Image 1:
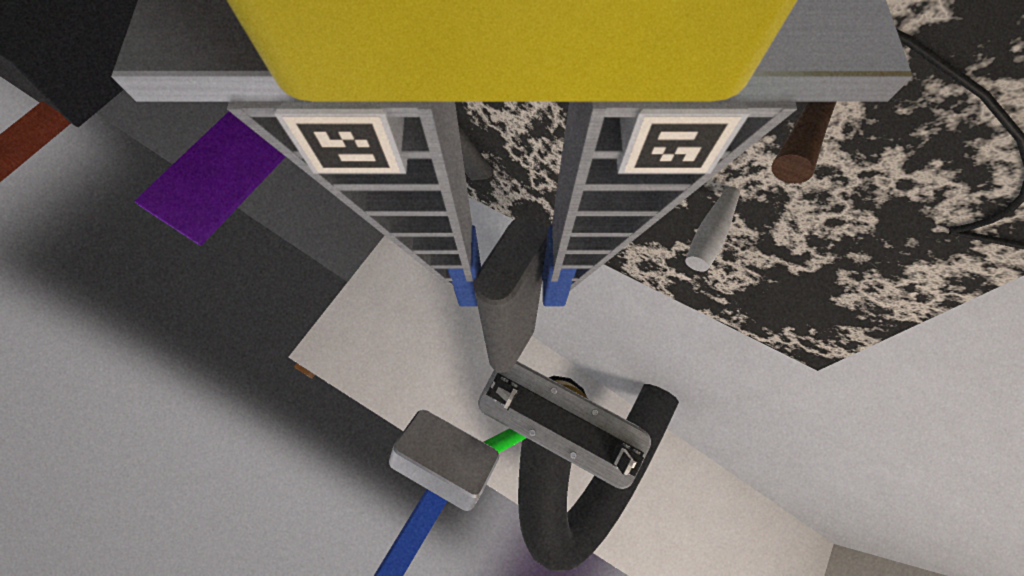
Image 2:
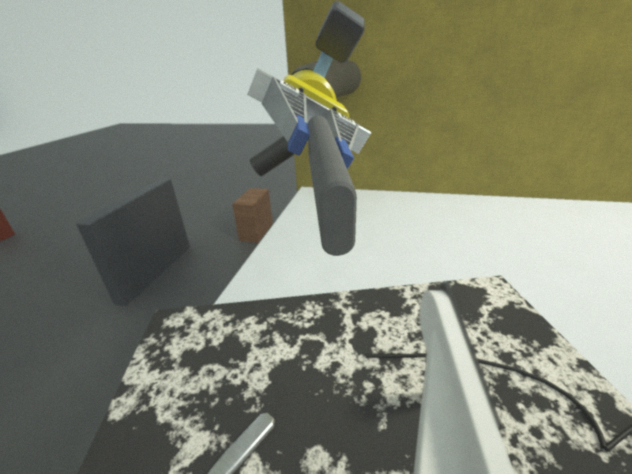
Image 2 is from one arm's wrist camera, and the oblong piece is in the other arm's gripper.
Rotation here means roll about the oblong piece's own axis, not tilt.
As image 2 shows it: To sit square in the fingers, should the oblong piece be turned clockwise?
Yes
